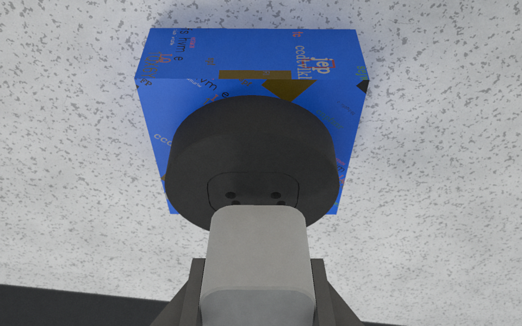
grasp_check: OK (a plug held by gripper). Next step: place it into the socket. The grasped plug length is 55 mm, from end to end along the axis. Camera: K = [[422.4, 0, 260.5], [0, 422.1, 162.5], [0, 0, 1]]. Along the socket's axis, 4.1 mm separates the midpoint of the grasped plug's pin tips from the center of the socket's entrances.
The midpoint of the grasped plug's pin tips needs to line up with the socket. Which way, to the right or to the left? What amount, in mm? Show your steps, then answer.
Tip at [258, 203], socket at [253, 195]
Gap along the axis ≈ 4.1 mm
Pushed straight in, it lands at [258, 196]
Its miss has a component of 5.3 px to the right
Scale that way ≈ 2.36 px/mm
Offset = 5.3 / 2.36 = 2.2 mm
Final answer: 2.2 mm left
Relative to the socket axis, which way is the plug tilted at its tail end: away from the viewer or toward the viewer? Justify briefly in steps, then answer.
If it were straight, the plug would be seen about 54° from end-on
It's seen about 39° from end-on
Its tail end leans 54 - 39 = 15° toward the viewer, so its tip points away from the viewer
Final answer: toward
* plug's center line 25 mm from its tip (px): [258, 246]
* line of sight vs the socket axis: 53 degrees
